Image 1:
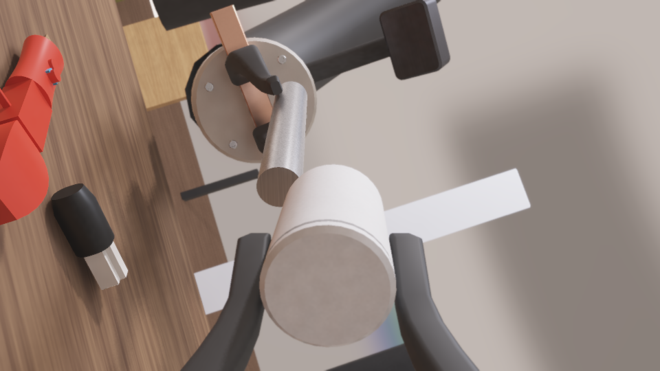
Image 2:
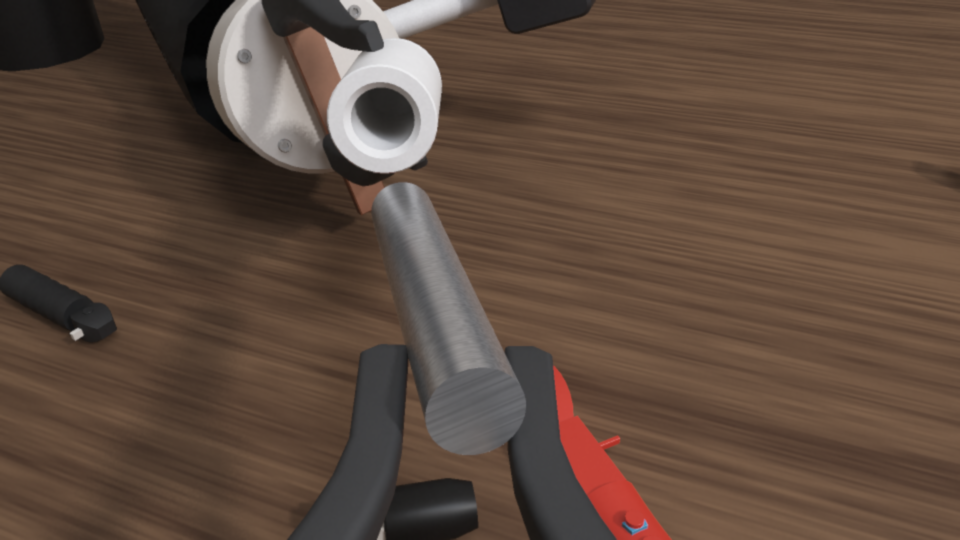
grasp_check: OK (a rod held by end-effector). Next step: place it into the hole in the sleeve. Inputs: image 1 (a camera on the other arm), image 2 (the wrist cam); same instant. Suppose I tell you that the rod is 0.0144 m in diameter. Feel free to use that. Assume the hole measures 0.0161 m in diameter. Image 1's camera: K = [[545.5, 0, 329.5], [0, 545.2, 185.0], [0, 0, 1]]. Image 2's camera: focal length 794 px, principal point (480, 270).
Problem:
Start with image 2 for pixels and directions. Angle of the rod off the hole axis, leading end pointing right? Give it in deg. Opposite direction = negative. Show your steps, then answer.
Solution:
Leading end at (401, 211)
50 mm back along its center line: (436, 303)
If it were straight, that would be at (382, 309)
The difference has a component of 50.2 px right
At about 5.59 px/mm, that's 50.2 / 5.59 = 9.0 mm
Its back end leans asin(9.0 / 50) = 10° that way, so its leading end points left
=> -10
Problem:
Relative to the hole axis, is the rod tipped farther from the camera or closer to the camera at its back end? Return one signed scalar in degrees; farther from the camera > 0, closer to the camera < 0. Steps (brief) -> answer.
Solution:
Leading end at (401, 211)
50 mm back along its center line: (436, 303)
If it were straight, that would be at (382, 309)
The difference has a component of 16.9 px closer to the camera
At about 4.99 px/mm, that's 16.9 / 4.99 = 3.4 mm
Its back end leans asin(3.4 / 50) = 4° that way, so its leading end points farther from the camera
=> -4
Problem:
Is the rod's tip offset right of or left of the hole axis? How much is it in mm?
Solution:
10.4 mm right
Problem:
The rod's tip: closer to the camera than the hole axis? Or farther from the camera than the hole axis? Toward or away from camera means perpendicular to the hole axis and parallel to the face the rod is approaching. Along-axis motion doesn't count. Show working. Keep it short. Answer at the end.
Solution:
Image 2: leading end at (401, 211), hole at (382, 121)
Image 1: leading end at (279, 187), hole at (333, 212)
Let g be the gap along the axis, d the offset away from image 2's camera, and s the offset to the right in image 2
s ≈ 10.4 mm
In image 2 it looks 17.9 mm out along the axis: 0.26 g + 0.96 d - 0.1 s = 17.9
In image 1 it looks 6.5 mm out along the axis: 0.35 g - 0.59 d + 0.72 s = 6.5
Solving: g = 20.9 mm, d = 14.1 mm
=> farther
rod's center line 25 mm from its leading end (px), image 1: (283, 153)
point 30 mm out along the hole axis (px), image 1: (335, 179)
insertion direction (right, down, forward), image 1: [-0.03, 0.31, -0.95]
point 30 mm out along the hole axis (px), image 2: (369, 154)
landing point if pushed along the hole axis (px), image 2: (407, 184)
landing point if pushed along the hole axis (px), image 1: (270, 210)
